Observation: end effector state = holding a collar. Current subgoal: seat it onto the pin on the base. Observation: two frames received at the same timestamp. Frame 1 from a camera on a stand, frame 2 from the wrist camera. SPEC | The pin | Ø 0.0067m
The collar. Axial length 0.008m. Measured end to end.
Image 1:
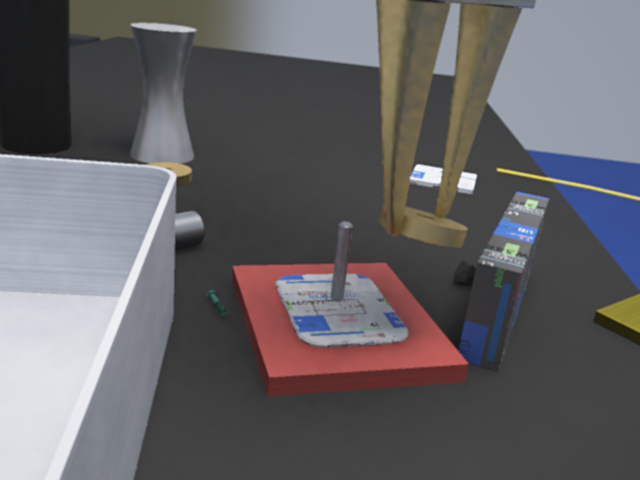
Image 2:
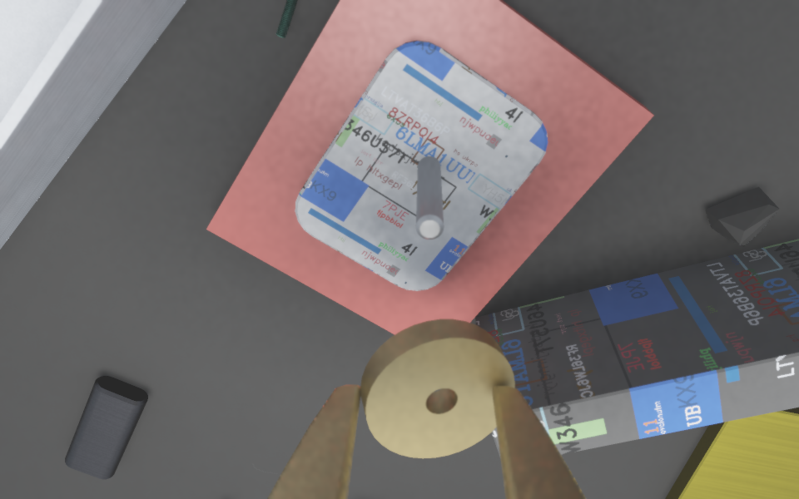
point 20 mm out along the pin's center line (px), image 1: [351, 183]
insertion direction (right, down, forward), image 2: [0.04, -0.48, 0.88]
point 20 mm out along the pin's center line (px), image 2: [430, 272]
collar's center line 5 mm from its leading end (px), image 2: [438, 392]
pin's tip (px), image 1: [346, 223]
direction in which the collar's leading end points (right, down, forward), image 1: [-0.26, 0.95, 0.19]
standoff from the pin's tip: 7 mm
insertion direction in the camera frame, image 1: [-0.10, 0.92, 0.38]
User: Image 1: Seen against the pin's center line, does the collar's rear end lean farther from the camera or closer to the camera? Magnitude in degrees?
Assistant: farther, 12 degrees
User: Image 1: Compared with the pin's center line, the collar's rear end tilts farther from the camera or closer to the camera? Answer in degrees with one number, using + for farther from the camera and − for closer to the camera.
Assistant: 12
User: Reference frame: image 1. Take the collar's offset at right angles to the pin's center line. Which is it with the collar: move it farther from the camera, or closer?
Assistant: Move it farther from the camera, 20 mm.
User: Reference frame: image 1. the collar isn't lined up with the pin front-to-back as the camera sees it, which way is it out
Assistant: forward, toward the camera
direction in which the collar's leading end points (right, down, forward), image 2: [-0.21, -0.47, 0.86]
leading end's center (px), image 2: [433, 379]
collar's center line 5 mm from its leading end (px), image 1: [423, 223]
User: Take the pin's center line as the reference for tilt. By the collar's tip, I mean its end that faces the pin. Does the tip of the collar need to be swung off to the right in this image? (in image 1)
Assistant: Yes.
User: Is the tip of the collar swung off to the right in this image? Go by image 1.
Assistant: No.
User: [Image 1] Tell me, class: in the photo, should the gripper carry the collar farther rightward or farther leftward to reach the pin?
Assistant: It should carry it farther leftward.
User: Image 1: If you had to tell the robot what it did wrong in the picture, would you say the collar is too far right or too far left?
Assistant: I'd say it's too far right.
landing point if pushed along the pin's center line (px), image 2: [432, 361]
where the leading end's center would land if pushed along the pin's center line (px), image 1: [417, 250]
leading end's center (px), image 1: [419, 234]
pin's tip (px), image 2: [429, 229]
